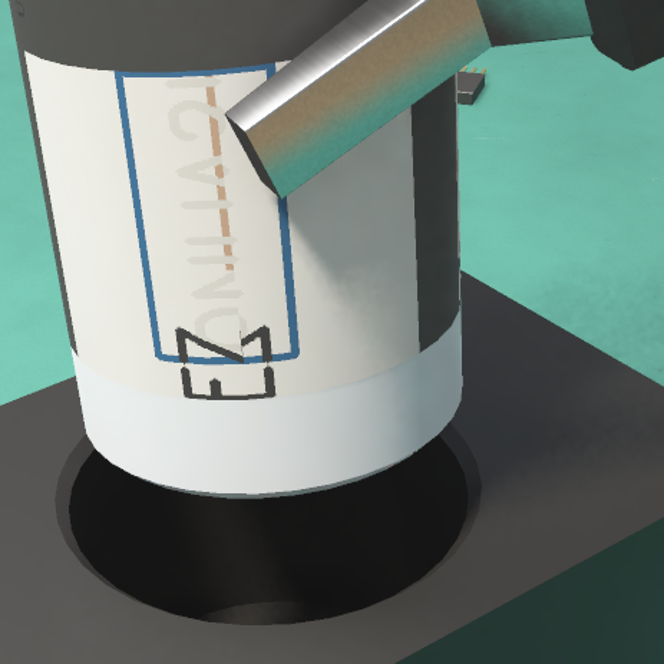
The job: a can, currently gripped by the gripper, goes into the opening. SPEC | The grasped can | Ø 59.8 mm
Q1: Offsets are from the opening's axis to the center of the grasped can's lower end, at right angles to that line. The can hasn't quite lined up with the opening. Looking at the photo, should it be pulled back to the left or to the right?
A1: It should be pulled back to the left.
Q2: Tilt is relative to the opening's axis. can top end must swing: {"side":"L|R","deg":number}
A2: {"side":"R","deg":3}
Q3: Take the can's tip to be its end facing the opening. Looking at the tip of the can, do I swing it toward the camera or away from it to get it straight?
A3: Away
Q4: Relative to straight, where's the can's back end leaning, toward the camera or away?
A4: It's leaning away from the camera.
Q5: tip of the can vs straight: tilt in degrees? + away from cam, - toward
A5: -6°
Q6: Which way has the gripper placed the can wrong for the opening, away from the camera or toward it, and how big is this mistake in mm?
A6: Away from the camera, 2.8 mm.
